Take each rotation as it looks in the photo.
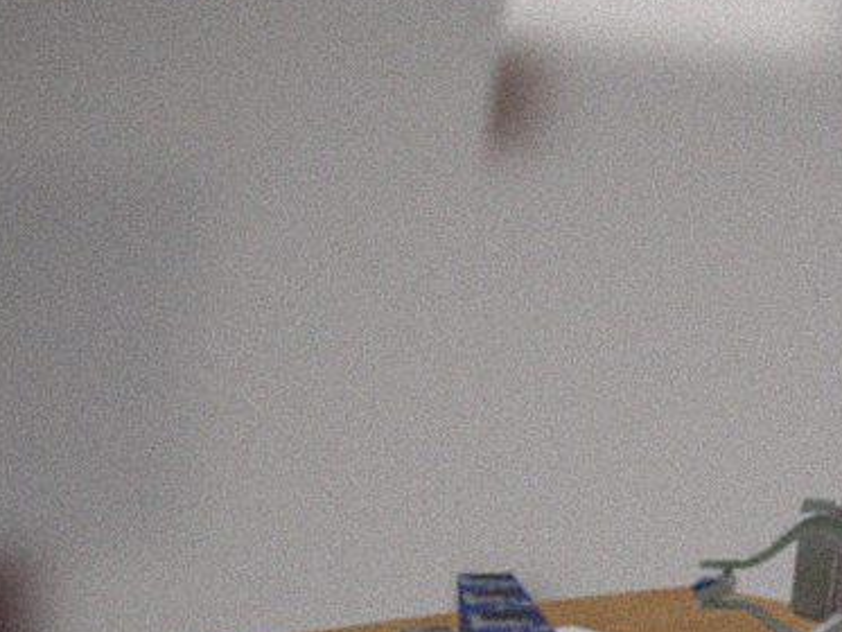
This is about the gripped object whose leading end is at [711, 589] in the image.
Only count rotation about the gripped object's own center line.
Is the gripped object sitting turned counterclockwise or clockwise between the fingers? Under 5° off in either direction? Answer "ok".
counterclockwise
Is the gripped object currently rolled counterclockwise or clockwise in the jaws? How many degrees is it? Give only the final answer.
counterclockwise, 28°
